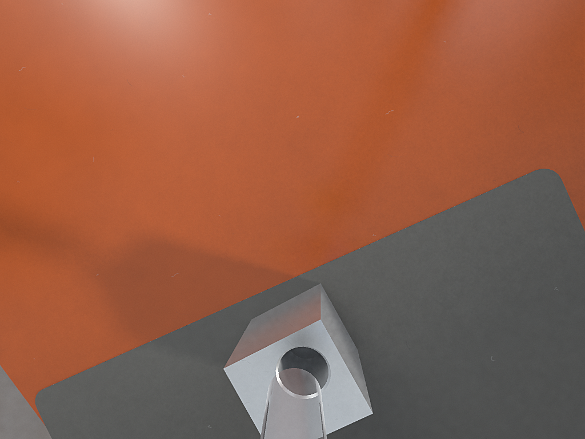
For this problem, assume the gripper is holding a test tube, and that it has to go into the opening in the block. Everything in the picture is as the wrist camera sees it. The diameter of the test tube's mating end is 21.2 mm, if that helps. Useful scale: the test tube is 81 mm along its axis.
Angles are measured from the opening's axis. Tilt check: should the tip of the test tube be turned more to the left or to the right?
right

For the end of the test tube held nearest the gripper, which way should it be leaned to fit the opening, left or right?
left

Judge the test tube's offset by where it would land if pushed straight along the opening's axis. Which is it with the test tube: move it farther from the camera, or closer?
Move it farther from the camera, 3.0 mm.

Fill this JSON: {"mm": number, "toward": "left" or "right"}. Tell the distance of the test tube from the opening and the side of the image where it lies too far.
{"mm": 2.7, "toward": "left"}

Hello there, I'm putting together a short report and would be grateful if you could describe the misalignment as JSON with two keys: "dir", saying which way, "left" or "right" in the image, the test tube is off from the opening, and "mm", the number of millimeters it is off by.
{"dir": "left", "mm": 2.7}

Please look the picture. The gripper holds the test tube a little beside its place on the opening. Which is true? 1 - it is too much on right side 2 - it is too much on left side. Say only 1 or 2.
2
